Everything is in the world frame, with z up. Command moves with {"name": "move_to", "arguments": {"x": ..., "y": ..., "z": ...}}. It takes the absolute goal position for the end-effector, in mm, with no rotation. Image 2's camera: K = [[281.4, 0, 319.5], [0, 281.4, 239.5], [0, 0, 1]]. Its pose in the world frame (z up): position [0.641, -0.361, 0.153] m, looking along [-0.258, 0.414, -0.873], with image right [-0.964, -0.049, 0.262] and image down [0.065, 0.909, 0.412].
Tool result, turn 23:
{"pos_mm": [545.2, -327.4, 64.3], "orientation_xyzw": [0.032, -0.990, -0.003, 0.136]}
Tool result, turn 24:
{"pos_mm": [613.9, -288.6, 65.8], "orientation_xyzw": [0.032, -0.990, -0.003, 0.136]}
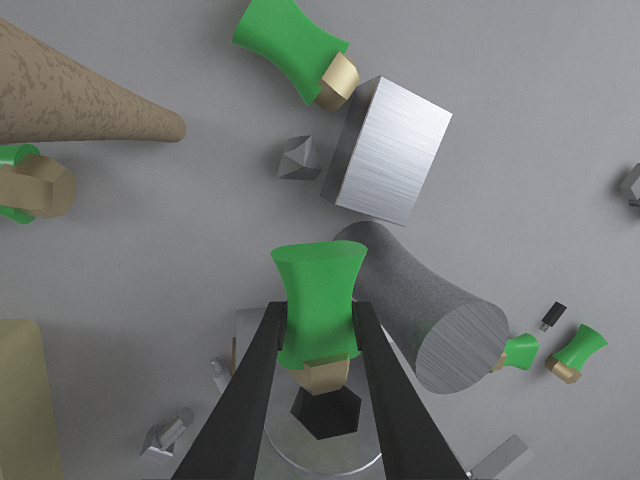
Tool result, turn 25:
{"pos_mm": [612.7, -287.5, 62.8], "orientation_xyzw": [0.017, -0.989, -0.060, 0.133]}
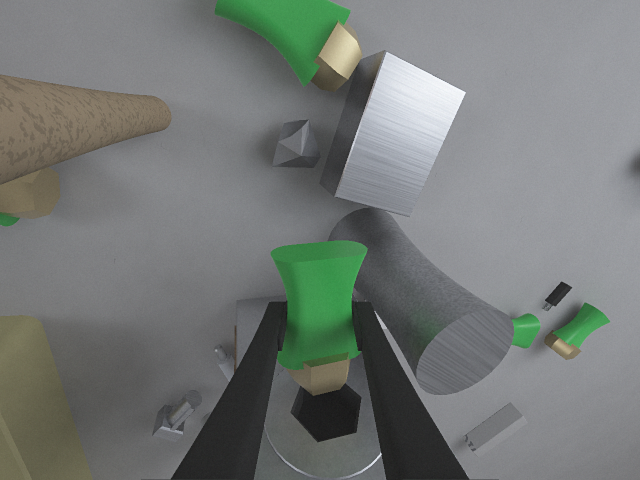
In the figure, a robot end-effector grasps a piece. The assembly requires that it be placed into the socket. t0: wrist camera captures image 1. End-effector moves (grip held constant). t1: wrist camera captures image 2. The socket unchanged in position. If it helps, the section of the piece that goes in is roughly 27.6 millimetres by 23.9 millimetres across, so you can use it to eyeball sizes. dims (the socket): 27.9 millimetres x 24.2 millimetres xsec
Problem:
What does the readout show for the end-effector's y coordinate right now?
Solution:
-287.5
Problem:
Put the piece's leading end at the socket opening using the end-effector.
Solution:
{"name": "move_to", "arguments": {"x": 611.3, "y": -279.2, "z": 70.5}}
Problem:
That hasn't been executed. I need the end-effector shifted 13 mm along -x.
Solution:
{"name": "move_to", "arguments": {"x": 599.7, "y": -287.5, "z": 62.8}}
